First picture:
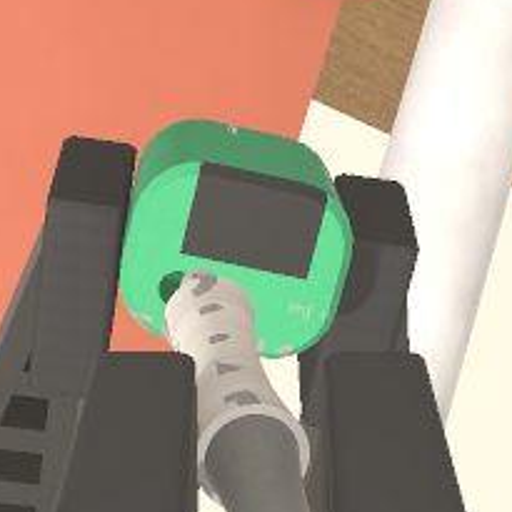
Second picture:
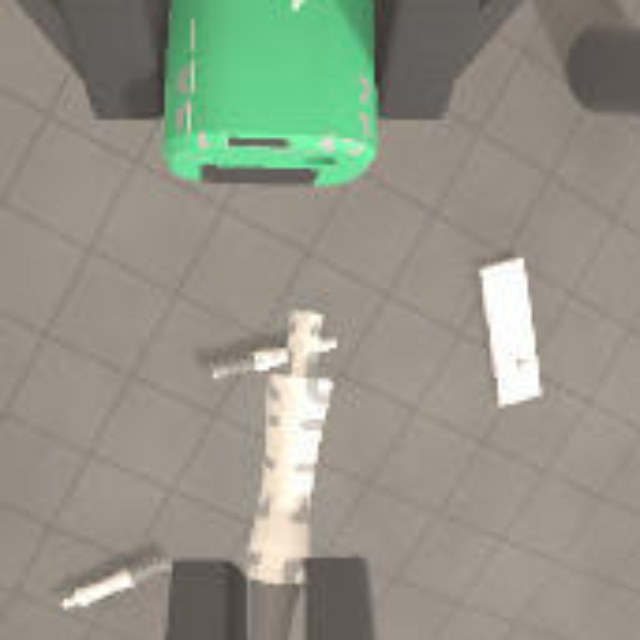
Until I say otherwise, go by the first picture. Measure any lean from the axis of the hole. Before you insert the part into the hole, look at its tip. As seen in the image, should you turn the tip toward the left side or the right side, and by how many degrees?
The right side, 6 degrees
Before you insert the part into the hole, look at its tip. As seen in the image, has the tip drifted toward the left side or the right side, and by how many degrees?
The left side, 6 degrees
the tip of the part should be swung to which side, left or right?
right
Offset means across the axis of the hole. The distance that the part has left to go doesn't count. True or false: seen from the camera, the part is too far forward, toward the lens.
True
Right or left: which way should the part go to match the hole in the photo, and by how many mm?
Left, 2.1 mm
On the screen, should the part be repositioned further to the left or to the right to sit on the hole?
It should be repositioned further to the left.
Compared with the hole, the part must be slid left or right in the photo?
Left
